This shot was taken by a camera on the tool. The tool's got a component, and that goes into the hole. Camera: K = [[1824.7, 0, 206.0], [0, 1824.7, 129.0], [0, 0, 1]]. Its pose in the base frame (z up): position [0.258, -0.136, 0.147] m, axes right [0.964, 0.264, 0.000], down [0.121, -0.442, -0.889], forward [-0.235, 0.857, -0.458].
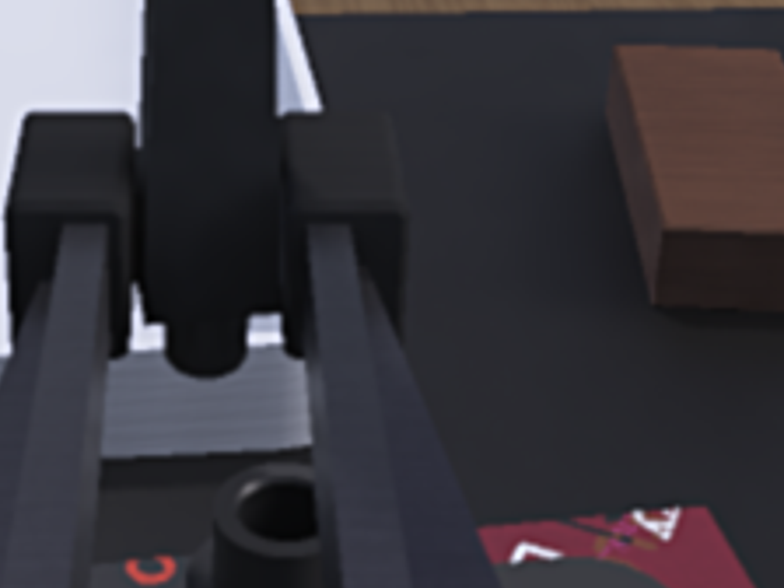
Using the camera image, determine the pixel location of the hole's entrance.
(285, 508)

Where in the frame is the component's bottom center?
(205, 352)

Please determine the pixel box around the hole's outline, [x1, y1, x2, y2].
[238, 478, 332, 539]

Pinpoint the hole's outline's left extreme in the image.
(238, 507)

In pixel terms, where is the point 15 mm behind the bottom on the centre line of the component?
(207, 183)

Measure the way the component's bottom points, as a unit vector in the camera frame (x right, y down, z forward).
[-0.01, 0.83, 0.56]

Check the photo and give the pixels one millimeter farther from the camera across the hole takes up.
9.1

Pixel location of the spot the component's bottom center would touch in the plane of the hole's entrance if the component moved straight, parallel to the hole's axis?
(205, 449)

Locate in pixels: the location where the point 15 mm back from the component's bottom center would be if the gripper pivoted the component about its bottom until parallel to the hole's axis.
(205, 169)

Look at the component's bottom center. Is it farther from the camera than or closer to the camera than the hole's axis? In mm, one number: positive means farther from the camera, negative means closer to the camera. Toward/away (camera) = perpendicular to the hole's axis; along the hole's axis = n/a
6.7

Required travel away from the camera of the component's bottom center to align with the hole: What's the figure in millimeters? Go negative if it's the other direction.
-6.7

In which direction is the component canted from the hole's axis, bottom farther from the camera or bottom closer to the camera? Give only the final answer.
Farther

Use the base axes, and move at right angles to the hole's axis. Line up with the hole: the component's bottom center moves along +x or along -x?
+x

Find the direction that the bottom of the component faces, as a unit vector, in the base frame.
[-0.04, 0.11, -0.99]

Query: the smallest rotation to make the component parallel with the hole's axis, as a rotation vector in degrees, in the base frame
[-6, -2, 0]

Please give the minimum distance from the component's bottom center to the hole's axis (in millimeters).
8.9
